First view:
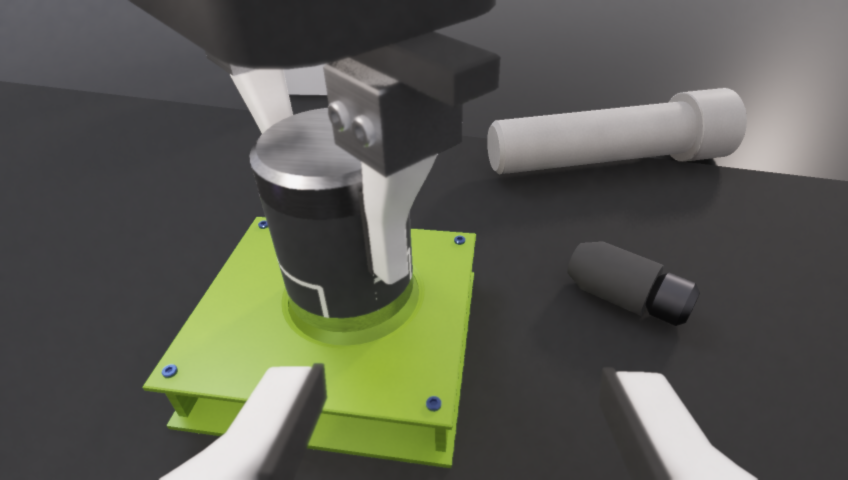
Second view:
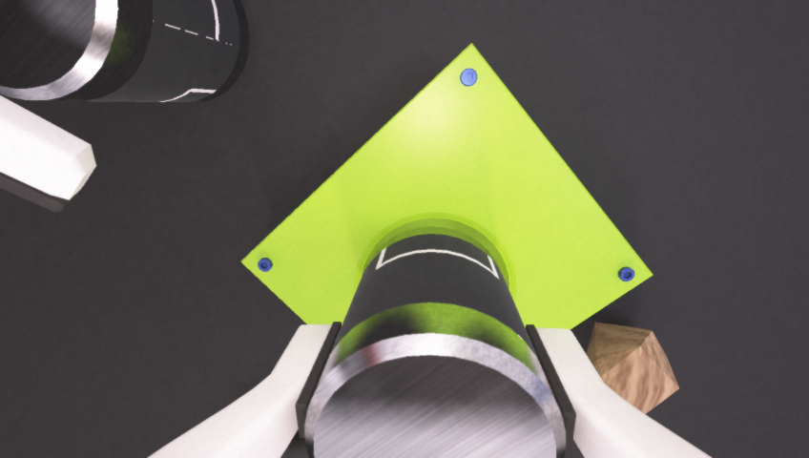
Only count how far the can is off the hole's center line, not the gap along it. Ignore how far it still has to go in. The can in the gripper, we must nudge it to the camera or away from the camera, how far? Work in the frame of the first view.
Away from the camera, 1.0 mm.

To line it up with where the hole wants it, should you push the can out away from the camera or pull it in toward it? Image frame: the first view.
Push out
